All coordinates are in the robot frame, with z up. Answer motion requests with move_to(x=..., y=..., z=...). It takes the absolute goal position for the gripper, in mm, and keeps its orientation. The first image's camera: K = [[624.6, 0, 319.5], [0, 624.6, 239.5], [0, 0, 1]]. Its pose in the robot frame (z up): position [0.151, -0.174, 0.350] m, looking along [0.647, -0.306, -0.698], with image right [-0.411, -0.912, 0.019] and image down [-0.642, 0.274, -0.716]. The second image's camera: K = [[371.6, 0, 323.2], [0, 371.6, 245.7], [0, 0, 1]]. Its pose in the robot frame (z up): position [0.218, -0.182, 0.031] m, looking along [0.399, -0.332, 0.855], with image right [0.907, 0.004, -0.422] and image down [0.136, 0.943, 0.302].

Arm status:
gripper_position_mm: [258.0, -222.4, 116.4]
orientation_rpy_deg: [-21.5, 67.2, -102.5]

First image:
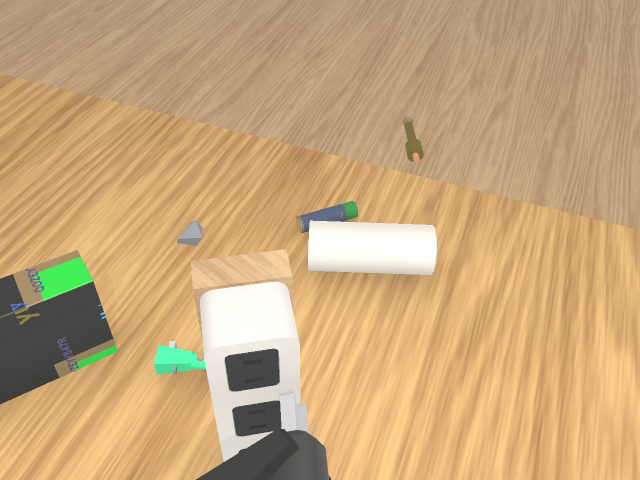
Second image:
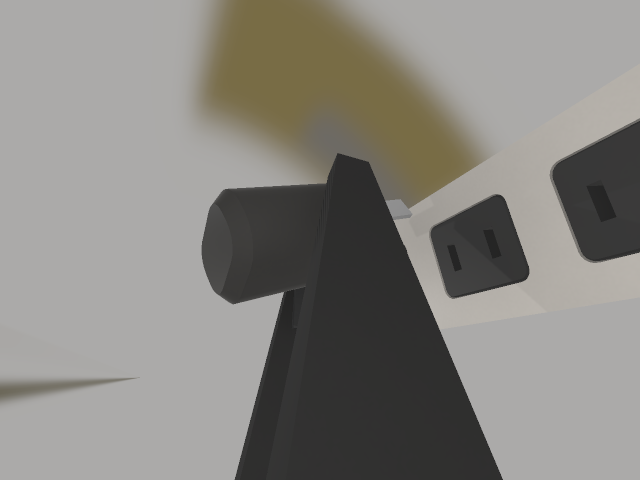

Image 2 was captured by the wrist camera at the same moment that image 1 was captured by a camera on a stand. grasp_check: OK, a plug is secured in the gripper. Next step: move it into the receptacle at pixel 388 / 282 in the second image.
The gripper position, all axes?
[258.0, -222.4, 116.4]

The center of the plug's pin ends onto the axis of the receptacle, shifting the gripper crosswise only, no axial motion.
move_to(x=261.5, y=-207.4, z=134.1)

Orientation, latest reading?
[-21.5, 67.2, -102.5]
